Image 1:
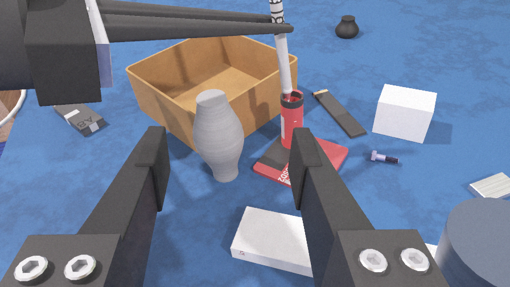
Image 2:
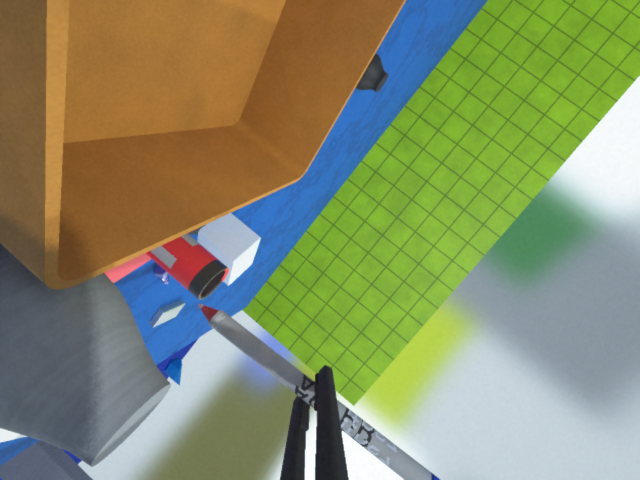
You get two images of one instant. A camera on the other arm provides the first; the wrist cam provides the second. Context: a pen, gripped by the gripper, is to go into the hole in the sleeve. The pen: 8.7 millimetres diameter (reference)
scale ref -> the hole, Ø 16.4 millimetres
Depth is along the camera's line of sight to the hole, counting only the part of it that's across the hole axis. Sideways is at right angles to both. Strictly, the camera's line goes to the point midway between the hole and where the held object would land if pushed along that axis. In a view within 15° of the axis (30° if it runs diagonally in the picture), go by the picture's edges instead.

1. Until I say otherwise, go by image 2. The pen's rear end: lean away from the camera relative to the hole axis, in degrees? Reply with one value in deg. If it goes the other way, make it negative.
-6
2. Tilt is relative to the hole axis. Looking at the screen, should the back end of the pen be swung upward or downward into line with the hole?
downward
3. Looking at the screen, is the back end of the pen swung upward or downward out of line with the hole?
upward
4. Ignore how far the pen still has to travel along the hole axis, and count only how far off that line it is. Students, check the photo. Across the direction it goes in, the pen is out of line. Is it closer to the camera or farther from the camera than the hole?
Closer
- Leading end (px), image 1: [288, 101]
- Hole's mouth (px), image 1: [291, 95]
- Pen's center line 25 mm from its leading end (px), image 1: [285, 75]
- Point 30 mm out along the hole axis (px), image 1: [291, 65]
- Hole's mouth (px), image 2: [214, 283]
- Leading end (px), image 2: [198, 304]
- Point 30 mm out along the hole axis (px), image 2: [260, 323]
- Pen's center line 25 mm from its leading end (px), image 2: [239, 336]
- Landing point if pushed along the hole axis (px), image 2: [195, 301]
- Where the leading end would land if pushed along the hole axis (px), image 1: [288, 103]
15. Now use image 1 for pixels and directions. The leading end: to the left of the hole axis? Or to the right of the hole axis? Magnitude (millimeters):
3 mm left
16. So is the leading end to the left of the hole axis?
Yes
